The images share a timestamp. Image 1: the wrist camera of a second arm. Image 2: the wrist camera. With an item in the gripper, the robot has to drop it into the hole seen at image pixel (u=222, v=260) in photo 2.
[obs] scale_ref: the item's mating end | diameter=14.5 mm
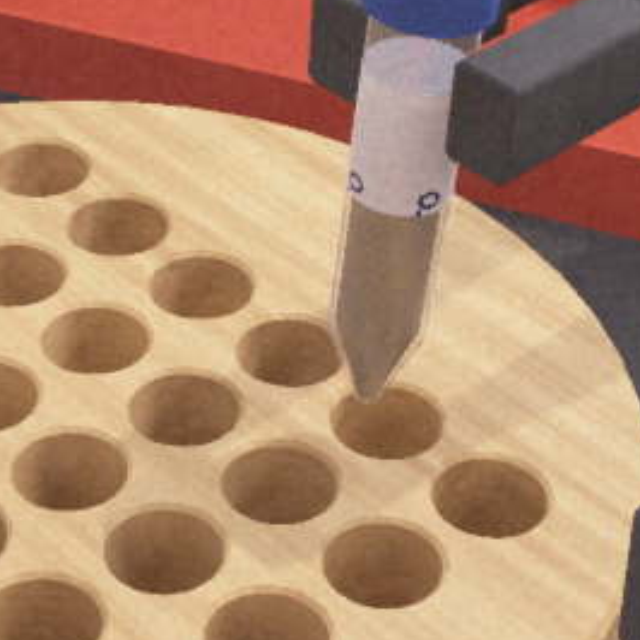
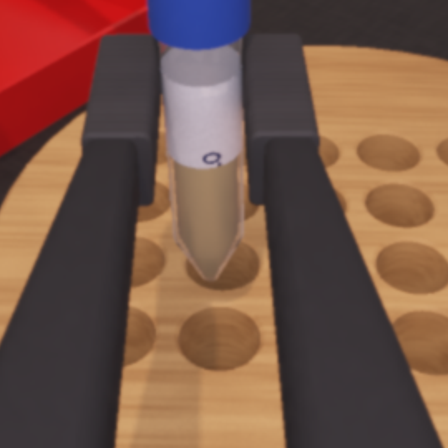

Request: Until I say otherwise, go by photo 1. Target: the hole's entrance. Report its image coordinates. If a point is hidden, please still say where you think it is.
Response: [279, 480]
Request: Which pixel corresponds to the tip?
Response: [365, 396]
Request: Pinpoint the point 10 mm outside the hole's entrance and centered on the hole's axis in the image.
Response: [281, 429]
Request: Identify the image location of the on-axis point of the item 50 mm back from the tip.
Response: [413, 96]
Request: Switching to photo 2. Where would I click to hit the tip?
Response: [210, 274]
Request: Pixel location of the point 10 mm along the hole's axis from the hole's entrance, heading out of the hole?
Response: [222, 228]
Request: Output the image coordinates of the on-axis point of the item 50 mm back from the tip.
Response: [202, 84]
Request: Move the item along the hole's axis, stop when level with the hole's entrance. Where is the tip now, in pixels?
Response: [210, 308]
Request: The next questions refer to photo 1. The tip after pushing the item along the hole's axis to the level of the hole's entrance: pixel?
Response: [361, 446]
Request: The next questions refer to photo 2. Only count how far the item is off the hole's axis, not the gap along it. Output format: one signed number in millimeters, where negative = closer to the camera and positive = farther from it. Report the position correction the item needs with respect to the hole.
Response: 14.7
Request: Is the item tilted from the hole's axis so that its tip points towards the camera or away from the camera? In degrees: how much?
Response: Away, 3°
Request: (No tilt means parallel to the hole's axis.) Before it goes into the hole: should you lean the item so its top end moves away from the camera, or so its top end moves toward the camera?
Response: away
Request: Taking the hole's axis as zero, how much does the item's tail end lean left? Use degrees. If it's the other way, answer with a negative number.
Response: 1
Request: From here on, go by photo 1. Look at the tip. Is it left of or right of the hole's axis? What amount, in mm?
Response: Right, 12.0 mm
